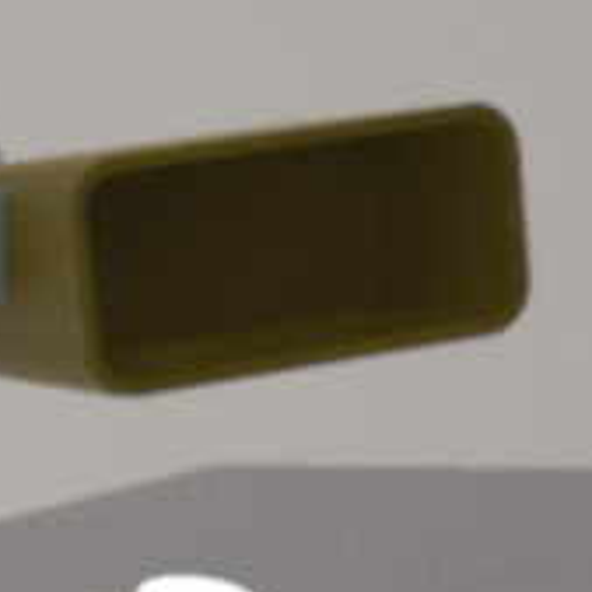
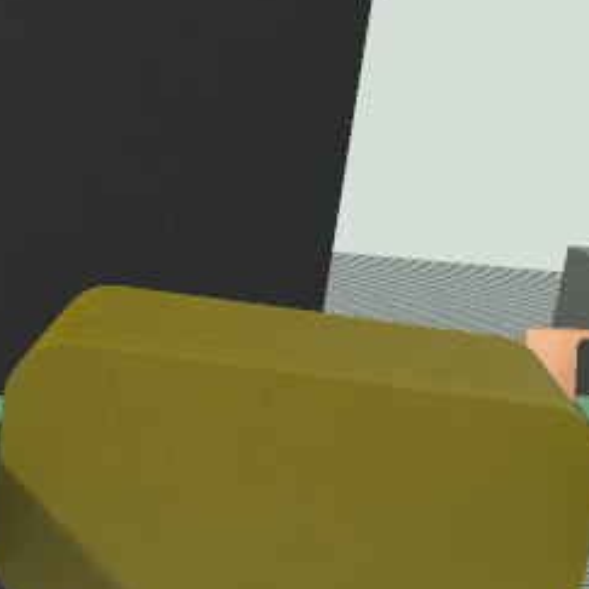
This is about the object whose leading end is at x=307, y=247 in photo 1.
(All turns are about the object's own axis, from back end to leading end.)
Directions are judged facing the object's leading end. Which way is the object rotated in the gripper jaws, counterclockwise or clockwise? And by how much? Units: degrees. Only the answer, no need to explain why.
8 degrees counterclockwise
